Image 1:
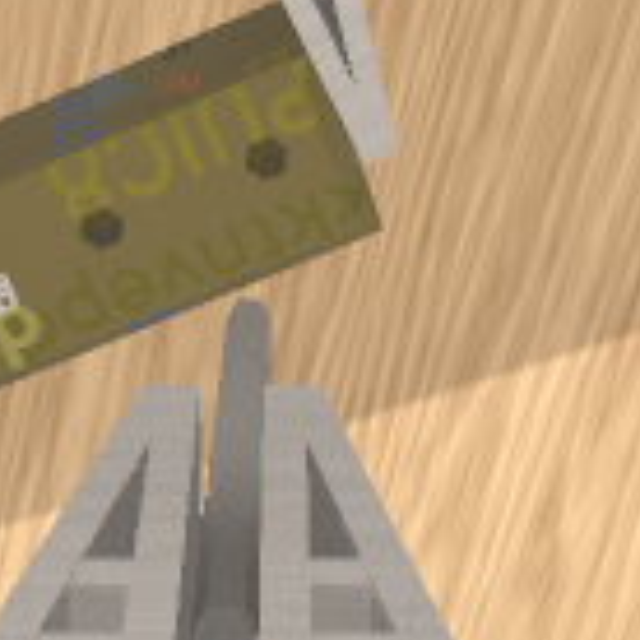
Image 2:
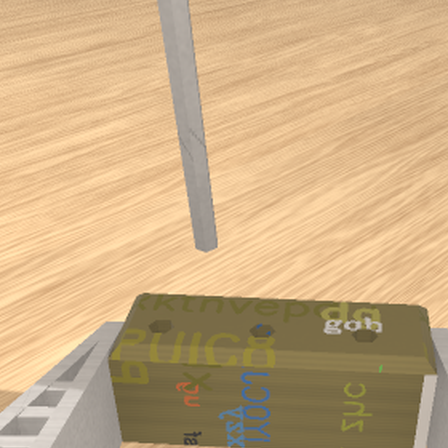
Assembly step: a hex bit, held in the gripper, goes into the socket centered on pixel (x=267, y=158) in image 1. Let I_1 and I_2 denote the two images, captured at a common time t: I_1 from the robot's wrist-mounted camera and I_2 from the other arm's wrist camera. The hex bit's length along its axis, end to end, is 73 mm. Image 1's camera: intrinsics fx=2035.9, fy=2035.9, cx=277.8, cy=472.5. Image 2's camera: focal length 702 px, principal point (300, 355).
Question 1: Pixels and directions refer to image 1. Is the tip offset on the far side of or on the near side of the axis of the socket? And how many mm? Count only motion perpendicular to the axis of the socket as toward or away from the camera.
Far side, 9.9 mm
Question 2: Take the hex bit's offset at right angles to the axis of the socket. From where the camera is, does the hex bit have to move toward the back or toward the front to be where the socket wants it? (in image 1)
front
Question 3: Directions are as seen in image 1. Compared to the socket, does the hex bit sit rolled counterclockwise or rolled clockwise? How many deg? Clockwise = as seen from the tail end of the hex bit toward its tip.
Clockwise, 22.8°
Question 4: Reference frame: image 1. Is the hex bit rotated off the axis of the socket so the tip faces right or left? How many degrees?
Right, 2.9°
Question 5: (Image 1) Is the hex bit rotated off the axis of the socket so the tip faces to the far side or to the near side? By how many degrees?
Far side, 13.7°
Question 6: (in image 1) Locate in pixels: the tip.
(249, 318)
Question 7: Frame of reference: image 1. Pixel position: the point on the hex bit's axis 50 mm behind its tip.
(235, 502)
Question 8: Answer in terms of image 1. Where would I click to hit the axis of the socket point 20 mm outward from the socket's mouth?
(290, 253)
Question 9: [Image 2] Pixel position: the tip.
(206, 245)
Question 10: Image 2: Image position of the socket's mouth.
(161, 326)
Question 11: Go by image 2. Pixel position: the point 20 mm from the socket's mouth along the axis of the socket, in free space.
(145, 205)
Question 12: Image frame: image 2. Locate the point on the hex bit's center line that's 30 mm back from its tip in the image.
(181, 59)
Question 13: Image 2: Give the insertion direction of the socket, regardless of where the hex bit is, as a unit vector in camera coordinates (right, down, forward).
[-0.01, 0.80, 0.60]
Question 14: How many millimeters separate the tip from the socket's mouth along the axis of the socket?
9.5 mm
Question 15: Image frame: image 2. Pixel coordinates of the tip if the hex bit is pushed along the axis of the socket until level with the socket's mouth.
(210, 297)
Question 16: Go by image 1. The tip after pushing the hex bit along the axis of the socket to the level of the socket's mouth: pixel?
(240, 271)
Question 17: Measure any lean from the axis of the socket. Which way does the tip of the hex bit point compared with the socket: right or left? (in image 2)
Right
